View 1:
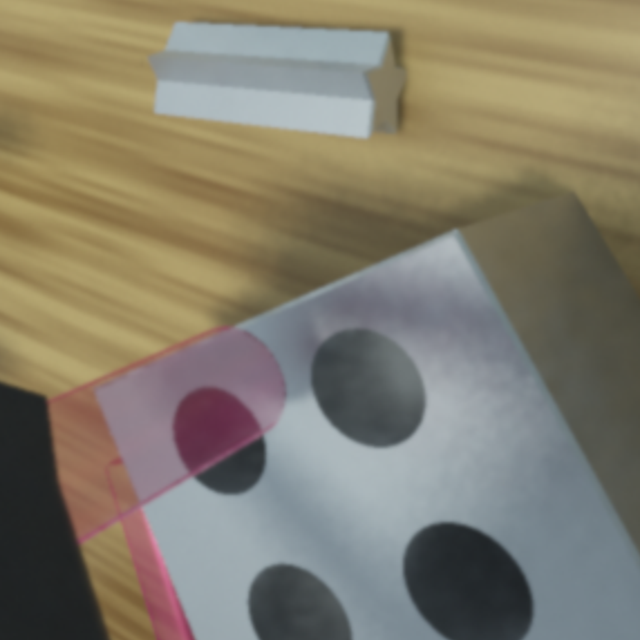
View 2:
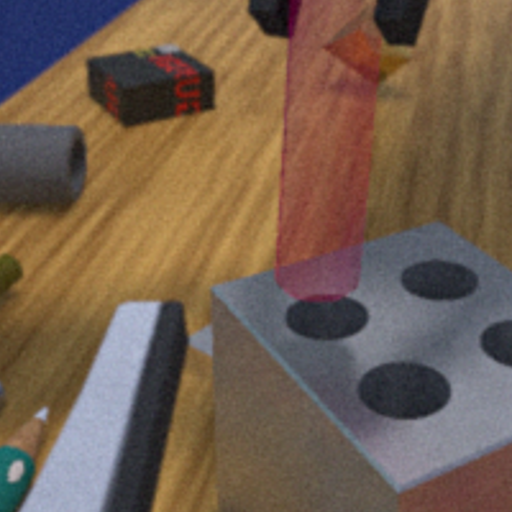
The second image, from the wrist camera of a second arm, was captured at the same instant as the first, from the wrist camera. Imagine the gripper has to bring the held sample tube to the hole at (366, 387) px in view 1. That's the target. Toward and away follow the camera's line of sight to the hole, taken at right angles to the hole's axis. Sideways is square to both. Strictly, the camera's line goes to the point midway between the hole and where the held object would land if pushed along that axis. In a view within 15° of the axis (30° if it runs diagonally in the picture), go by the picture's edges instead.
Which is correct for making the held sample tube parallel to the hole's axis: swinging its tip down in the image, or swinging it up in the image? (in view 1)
down
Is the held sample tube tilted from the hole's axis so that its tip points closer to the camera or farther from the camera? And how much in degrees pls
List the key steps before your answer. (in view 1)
If it were straight, the held sample tube would be seen about 33° from end-on
It's seen about 36° from end-on
Its tail end leans 36 - 33 = 3° farther from the camera, so its tip points closer to the camera
=> 3 degrees closer
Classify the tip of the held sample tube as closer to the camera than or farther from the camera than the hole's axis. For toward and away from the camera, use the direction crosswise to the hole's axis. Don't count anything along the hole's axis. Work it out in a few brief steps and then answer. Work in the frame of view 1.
View 1: tip at (238, 379), hole at (366, 387)
View 2: tip at (317, 281), hole at (327, 316)
Let g be the gap along the axis, d the offset away from view 1's camera, and s the offset downward in view 1
s ≈ -8.8 mm
In view 1 it looks 15.3 mm out along the axis: 0.47 g + 0.88 d + 0.05 s = 15.3
In view 2 it looks 6.7 mm out along the axis: 0.84 g - 0.44 d + 0.3 s = 6.7
Solving: g = 16.0 mm, d = 9.3 mm
=> farther
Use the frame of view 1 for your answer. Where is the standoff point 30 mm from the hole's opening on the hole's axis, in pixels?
(270, 438)
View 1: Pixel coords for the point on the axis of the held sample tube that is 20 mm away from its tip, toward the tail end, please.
(161, 418)
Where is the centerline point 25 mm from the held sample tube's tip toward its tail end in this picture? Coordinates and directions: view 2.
(325, 165)
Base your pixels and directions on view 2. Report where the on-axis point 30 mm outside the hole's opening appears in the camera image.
(328, 188)
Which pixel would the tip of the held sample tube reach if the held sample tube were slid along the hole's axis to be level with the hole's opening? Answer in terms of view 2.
(316, 351)
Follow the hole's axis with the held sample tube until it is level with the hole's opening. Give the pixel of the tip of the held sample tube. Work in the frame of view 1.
(289, 357)
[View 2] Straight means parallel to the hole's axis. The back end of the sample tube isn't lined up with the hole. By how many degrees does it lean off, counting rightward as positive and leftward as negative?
+3°
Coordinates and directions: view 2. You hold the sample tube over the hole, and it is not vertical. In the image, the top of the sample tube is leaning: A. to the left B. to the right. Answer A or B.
B
